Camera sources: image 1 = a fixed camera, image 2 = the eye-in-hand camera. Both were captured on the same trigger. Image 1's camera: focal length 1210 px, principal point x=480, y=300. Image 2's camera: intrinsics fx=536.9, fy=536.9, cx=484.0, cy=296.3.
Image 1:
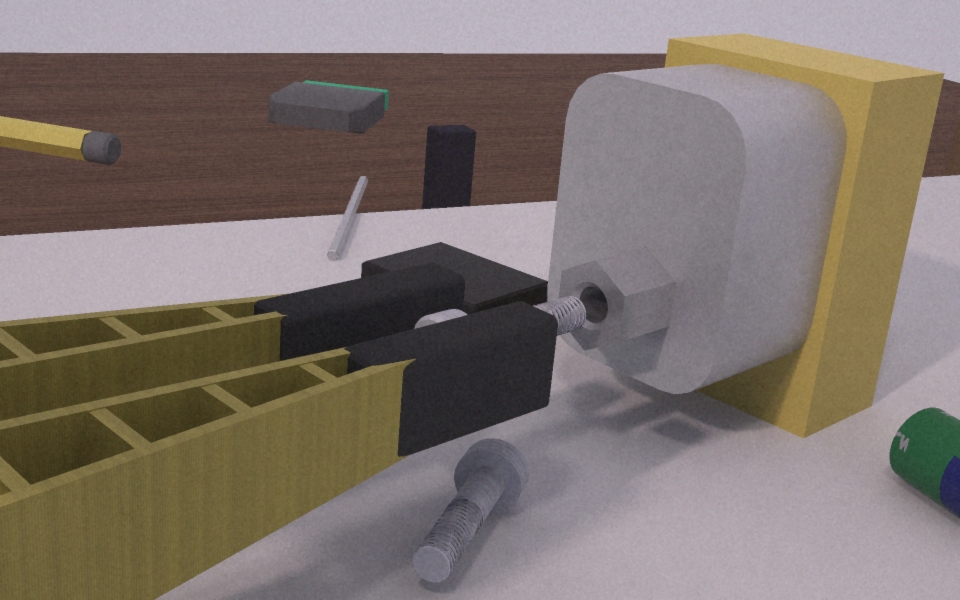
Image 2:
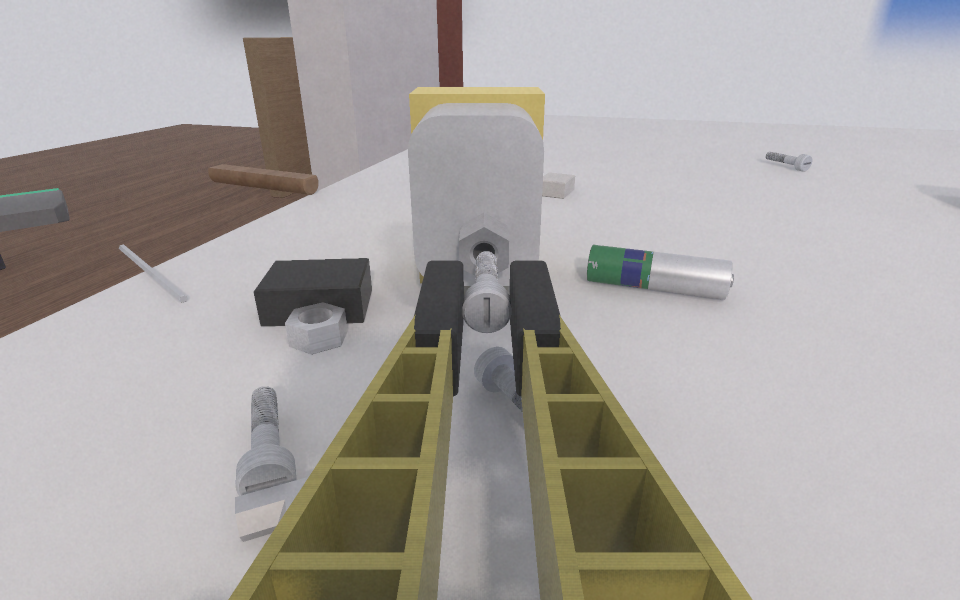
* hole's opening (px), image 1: x=589, y=306
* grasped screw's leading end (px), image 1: x=574, y=312
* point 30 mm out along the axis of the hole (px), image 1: x=460, y=342
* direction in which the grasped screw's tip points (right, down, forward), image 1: [0.72, -0.18, 0.66]
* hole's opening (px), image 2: x=484, y=254
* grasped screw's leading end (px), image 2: x=486, y=260
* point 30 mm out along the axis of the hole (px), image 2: x=483, y=300
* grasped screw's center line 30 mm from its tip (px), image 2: x=486, y=309
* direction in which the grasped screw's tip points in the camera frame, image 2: [0.00, -0.44, 0.90]
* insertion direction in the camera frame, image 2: [0.00, -0.44, 0.90]
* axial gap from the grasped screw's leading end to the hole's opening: 4.7 mm
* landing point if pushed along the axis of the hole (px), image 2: x=486, y=254
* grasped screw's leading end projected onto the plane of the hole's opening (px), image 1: x=592, y=307
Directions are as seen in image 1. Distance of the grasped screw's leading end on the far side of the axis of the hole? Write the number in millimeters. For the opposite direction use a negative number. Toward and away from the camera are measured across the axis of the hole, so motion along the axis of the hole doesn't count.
-0.6
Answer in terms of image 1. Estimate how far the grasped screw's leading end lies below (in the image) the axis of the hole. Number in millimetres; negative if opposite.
0.4
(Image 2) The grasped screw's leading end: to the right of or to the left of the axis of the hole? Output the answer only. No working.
right
